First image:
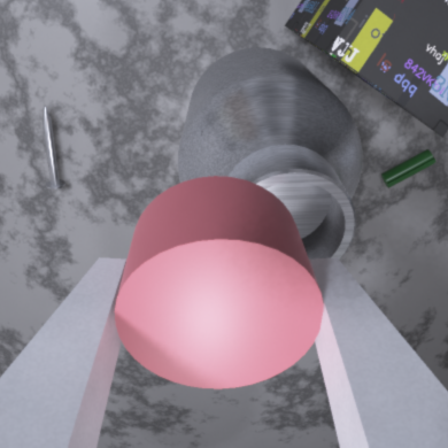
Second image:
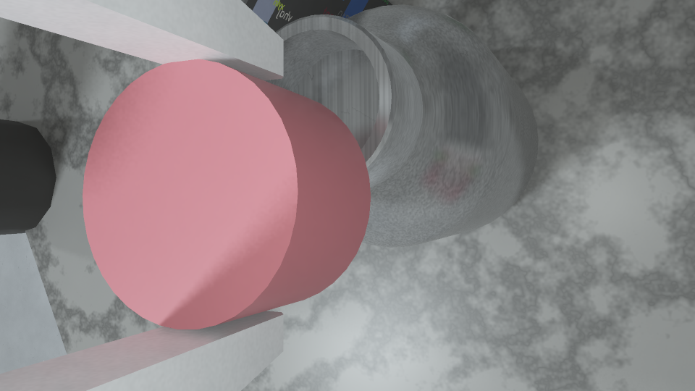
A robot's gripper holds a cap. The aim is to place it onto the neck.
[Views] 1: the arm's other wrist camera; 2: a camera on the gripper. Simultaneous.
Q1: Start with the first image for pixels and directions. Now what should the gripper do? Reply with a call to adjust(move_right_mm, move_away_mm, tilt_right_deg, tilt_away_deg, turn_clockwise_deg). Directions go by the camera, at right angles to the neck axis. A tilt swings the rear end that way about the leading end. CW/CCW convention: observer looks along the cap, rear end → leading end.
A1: adjust(20.8, 5.5, -2, 0, 0)

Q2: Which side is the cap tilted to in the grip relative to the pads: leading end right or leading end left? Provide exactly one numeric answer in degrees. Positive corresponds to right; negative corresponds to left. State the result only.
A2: -2
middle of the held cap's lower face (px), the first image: [216, 250]
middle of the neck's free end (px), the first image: [290, 232]
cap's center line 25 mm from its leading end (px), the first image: [219, 314]
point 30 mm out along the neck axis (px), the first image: [308, 298]
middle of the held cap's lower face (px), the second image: [273, 198]
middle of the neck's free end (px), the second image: [311, 102]
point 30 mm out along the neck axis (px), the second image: [231, 77]
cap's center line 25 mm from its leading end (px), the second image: [194, 194]
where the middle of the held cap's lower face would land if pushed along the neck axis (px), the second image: [302, 197]
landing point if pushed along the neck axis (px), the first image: [216, 226]

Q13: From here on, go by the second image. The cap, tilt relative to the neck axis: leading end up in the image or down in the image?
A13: down

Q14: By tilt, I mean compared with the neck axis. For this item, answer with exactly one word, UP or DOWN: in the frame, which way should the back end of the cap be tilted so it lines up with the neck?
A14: DOWN
